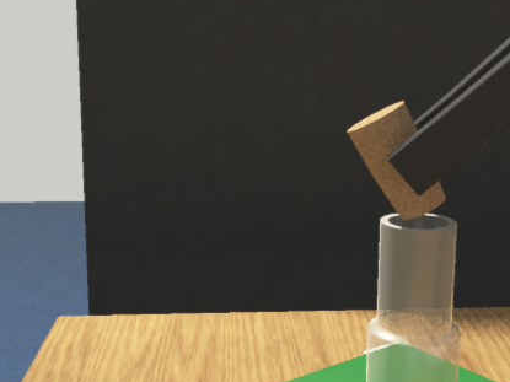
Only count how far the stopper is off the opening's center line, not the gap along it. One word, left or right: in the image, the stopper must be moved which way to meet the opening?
left
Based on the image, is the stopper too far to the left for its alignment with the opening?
No
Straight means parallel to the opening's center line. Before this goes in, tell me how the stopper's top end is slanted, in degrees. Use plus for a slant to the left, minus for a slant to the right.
+29.1°
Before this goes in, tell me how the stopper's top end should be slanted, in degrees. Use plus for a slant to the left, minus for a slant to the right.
-29.1°
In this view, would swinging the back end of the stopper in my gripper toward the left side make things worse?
Yes
